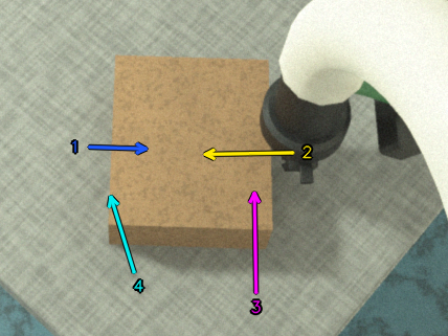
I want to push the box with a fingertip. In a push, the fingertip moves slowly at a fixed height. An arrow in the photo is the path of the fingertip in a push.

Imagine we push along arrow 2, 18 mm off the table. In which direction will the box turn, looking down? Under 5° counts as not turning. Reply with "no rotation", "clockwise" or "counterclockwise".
no rotation
